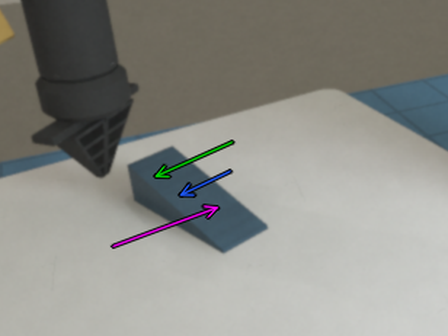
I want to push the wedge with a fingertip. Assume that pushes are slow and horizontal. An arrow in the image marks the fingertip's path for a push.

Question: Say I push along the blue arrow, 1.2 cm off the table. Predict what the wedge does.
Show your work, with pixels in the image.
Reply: The push goes from (230, 171) to (181, 194).
In the image, it goes mostly left.
The center of mass is at (184, 195).
The push's line passes through the center of mass.
Pushing left, through the center of mass, slides it with almost no turn.
Answer: It slides along with almost no turn.
